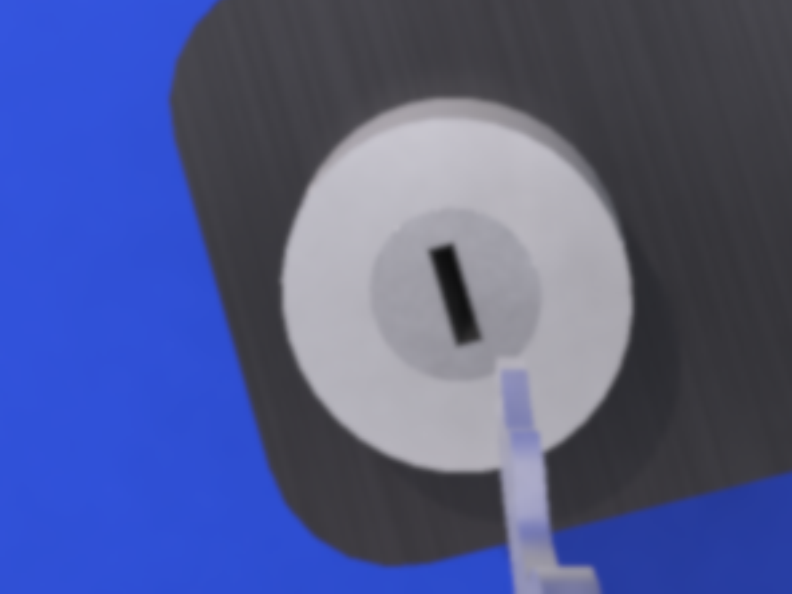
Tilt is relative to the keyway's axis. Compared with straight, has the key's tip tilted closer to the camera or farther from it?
Closer to the camera.
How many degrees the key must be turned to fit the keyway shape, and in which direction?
17° counterclockwise
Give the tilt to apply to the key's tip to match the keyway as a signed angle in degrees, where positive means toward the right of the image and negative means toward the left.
+6°
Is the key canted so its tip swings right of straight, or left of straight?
Left
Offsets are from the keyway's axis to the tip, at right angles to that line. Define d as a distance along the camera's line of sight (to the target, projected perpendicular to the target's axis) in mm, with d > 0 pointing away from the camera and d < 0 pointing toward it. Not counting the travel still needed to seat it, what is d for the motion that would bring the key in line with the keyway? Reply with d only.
-1.7
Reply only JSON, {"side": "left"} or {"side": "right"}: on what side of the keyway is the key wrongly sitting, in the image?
{"side": "right"}
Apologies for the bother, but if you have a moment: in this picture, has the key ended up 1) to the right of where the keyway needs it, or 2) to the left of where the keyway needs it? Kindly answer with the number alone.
1
